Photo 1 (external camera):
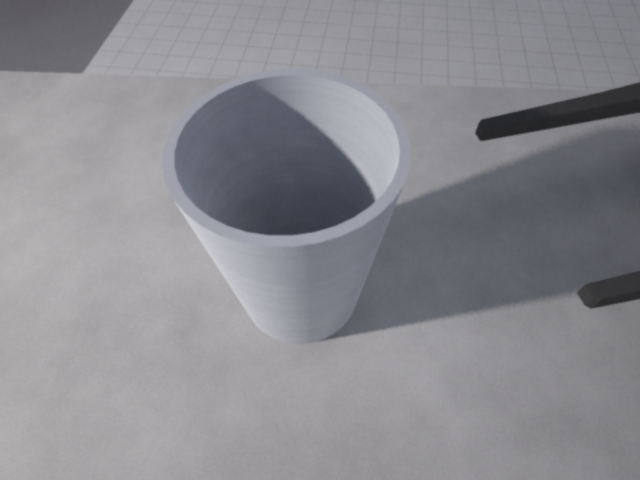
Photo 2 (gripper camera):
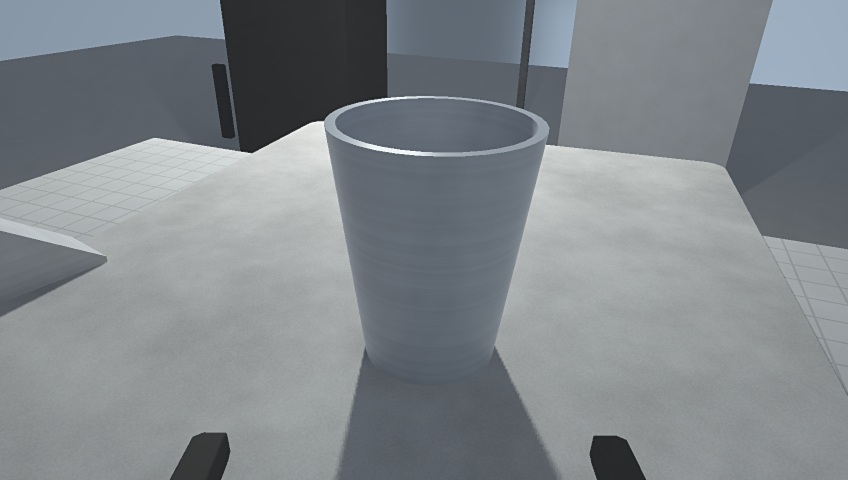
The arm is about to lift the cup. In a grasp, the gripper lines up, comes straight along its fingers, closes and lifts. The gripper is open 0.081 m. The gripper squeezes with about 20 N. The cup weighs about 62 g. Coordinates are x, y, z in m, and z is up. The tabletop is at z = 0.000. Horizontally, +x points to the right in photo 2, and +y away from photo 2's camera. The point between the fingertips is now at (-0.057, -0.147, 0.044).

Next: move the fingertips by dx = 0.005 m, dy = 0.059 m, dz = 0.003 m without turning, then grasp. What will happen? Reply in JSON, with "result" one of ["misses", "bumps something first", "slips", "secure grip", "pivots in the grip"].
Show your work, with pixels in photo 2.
Open fingertips: (301, 287) and (557, 291)
Their height above the table: 0.047 m
Way in: clear.
Between the pads: nothing. They close 0.002 m short of it.
Answer: {"result": "misses"}

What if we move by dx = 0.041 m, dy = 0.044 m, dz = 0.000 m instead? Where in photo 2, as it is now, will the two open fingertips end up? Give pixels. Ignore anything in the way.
(415, 328) and (688, 331)
